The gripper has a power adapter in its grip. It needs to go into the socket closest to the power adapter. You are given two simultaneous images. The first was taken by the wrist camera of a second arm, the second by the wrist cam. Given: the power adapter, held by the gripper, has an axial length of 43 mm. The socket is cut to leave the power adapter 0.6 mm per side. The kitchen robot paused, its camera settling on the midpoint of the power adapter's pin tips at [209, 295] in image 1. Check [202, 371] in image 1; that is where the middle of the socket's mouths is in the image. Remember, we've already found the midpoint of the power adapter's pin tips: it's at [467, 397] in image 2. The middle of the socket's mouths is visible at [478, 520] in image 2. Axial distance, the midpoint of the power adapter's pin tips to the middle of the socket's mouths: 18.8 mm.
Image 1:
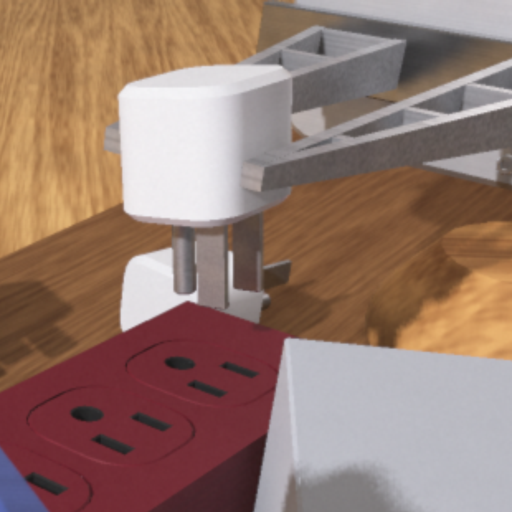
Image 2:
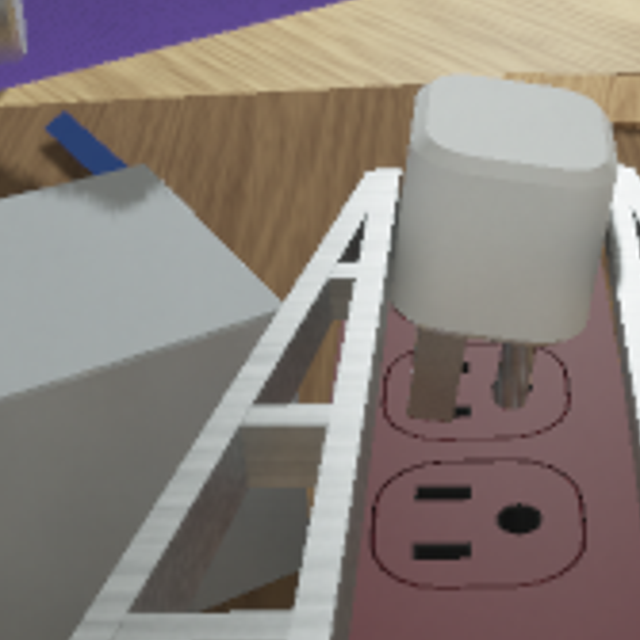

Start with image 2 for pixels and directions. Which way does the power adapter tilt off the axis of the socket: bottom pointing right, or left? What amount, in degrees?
Left, 10°
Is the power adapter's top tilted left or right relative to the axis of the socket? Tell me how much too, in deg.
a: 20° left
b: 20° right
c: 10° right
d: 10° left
c
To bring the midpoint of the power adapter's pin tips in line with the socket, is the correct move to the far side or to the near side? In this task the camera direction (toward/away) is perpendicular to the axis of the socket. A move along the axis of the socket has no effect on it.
Near side
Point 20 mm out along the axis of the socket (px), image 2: [475, 404]
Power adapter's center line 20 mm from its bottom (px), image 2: [489, 274]
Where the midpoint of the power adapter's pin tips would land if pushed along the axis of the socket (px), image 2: [470, 504]
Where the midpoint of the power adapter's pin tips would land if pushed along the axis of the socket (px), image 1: [197, 378]
